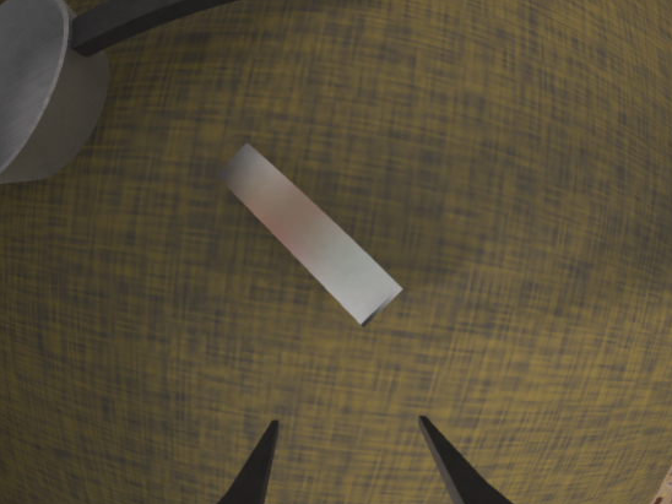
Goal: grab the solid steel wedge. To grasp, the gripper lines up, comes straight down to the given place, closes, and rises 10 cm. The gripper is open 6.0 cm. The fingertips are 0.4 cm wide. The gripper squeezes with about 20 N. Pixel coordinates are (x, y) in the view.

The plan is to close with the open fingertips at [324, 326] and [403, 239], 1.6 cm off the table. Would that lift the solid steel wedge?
Yes
